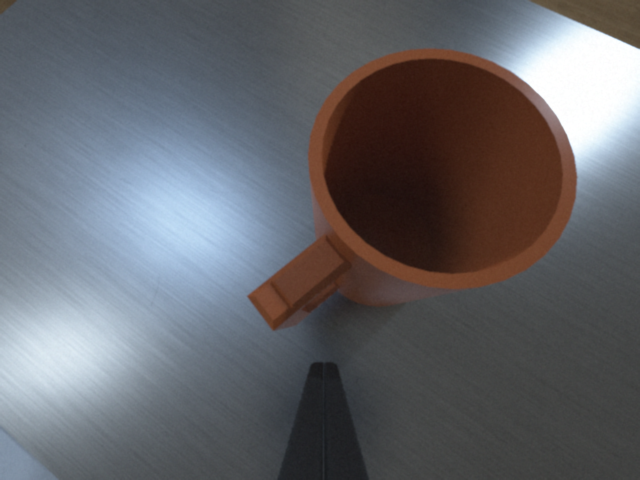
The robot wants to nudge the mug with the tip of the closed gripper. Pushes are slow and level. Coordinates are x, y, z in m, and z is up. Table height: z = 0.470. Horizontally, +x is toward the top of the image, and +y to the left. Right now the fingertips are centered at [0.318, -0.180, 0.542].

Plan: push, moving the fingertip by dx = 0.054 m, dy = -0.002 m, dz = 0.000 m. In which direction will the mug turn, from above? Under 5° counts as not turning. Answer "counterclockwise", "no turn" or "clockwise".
clockwise

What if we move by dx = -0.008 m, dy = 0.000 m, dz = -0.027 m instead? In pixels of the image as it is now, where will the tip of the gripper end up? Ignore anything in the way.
[323, 379]

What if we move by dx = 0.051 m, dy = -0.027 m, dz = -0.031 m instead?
[383, 235]

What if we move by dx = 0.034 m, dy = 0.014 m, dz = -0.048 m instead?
[294, 277]

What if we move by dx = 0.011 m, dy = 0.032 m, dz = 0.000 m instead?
[222, 331]

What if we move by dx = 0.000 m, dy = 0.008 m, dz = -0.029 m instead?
[304, 357]

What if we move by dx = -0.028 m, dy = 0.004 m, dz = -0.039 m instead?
[314, 428]

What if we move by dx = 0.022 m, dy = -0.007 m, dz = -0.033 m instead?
[341, 302]
